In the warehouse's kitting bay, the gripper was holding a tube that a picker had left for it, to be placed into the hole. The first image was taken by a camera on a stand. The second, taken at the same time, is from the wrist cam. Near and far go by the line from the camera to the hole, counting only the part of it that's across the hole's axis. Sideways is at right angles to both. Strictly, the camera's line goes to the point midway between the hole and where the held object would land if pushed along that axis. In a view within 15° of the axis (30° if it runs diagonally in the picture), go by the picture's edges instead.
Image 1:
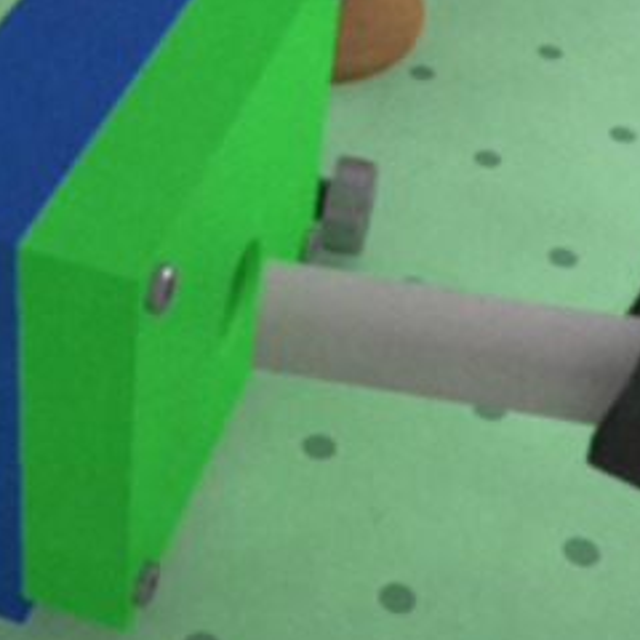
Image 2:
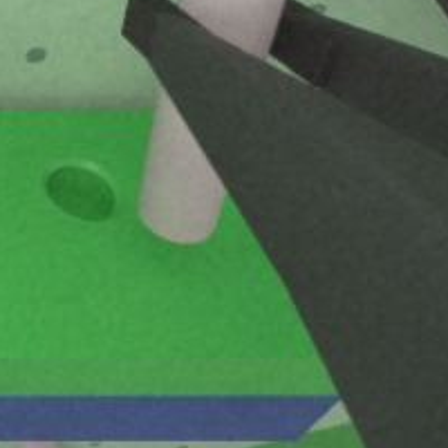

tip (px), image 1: (258, 313)
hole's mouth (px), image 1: (240, 296)
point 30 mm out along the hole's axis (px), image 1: (422, 349)
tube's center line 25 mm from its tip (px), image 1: (428, 340)
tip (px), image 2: (175, 212)
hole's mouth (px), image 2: (82, 188)
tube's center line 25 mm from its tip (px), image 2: (193, 141)
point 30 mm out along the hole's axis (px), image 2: (116, 105)
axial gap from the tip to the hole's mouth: 7.4 mm
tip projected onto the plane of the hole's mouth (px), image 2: (165, 231)
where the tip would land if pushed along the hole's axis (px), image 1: (211, 299)

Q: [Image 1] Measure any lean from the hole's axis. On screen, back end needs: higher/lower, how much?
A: Lower, 7°

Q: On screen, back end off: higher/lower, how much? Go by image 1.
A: Higher, 7°

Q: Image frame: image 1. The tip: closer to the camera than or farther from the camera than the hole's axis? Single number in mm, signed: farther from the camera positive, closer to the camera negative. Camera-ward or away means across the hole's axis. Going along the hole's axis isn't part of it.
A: -20.0

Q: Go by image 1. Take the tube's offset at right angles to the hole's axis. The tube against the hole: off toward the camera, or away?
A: toward the camera

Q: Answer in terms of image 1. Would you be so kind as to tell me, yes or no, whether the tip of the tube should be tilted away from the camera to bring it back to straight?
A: Yes

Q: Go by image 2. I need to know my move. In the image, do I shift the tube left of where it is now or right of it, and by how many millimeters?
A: Left of it, 20.1 mm

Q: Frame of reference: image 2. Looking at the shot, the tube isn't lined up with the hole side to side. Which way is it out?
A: Right
